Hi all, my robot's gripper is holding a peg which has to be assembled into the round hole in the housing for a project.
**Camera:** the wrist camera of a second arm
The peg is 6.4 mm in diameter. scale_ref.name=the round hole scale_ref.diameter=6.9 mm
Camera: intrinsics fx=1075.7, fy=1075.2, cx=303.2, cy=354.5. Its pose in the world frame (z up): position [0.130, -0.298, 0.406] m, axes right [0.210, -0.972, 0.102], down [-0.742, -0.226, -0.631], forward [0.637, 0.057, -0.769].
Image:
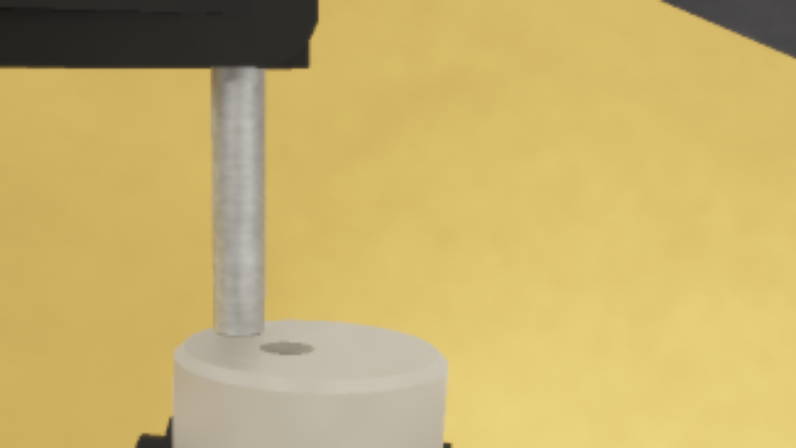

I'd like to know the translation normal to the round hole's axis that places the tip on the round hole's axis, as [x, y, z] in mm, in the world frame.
[2.4, -5.7, -0.5]
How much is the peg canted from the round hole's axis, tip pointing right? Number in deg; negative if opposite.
1
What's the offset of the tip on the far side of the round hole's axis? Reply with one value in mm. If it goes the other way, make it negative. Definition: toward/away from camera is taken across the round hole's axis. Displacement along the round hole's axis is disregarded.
-1.5
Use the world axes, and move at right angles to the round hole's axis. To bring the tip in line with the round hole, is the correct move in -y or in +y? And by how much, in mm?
-y, 5.7 mm
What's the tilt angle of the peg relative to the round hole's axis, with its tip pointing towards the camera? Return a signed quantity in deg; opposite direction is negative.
-3
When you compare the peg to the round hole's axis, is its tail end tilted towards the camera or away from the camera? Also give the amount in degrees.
Towards, 3°
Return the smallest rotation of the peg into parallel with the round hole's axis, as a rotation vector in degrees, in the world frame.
[0, 3, -1]
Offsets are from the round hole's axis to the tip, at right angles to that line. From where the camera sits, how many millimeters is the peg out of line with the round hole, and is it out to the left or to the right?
6.0 mm, to the left
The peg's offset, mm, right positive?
-6.0 mm
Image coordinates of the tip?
(239, 331)
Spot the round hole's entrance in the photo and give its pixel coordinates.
(287, 348)
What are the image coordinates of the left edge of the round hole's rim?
(259, 347)
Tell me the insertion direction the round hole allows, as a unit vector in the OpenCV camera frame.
[-0.04, 0.97, 0.24]
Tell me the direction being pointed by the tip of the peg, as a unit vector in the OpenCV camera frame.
[-0.01, 0.96, 0.28]
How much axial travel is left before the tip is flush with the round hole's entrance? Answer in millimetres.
2.3 mm
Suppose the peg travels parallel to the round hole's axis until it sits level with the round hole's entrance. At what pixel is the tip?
(238, 349)
